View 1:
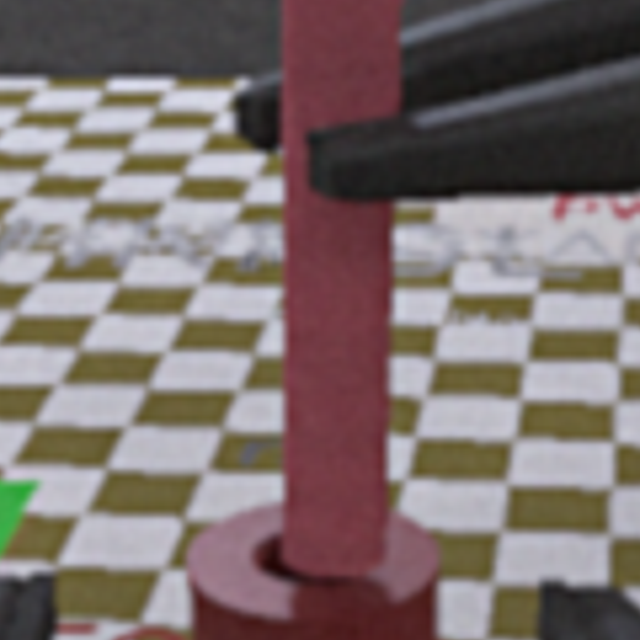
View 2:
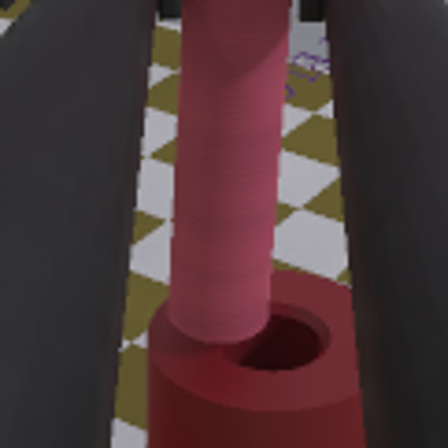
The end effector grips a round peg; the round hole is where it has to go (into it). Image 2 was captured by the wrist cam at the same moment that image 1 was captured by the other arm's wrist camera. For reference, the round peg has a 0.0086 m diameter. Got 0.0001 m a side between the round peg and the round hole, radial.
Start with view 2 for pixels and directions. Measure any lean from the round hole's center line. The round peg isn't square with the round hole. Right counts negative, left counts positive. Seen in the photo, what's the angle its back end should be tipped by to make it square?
2.3°
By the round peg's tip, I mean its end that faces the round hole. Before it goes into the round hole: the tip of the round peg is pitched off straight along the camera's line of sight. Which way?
Away from the lens
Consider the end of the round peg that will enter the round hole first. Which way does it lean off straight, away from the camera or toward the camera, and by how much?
Away from the camera, 3.4°
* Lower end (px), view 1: (334,554)
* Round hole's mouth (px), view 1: (313,555)
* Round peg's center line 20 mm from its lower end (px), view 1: (337,319)
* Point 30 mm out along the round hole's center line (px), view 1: (301,211)
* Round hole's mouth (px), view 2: (270,335)
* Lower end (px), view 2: (218,311)
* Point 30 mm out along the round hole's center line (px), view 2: (278,14)
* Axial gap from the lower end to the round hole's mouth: 2 mm
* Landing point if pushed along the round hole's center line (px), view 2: (217,334)
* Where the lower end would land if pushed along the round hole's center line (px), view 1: (335,578)
